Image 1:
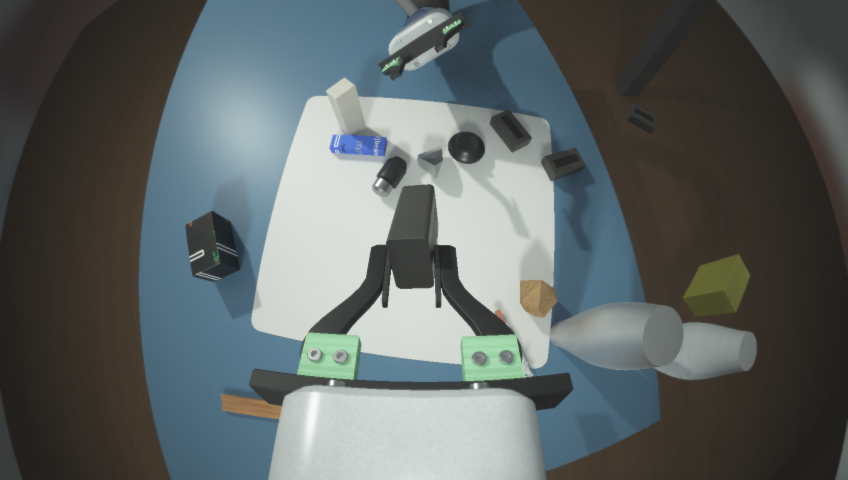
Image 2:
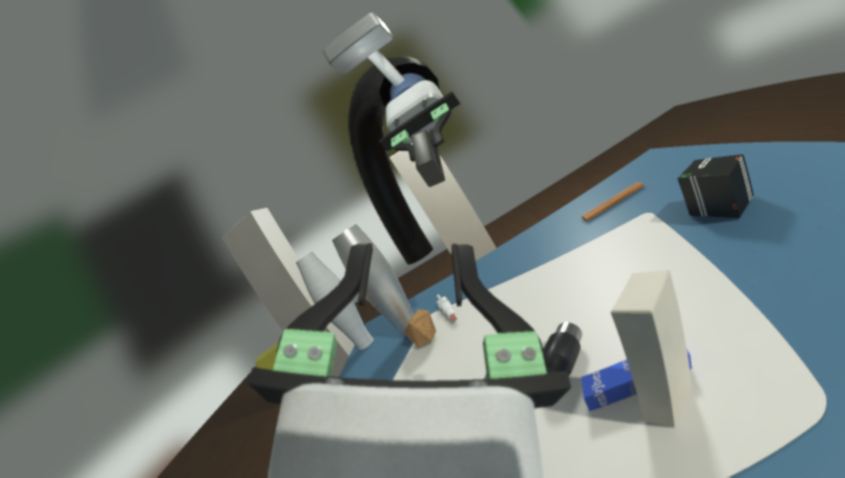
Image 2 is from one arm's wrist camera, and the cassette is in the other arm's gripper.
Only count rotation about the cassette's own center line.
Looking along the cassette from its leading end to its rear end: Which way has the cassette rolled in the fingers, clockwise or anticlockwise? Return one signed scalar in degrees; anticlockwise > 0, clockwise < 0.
-7
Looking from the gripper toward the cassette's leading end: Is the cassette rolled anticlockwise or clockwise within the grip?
Anticlockwise
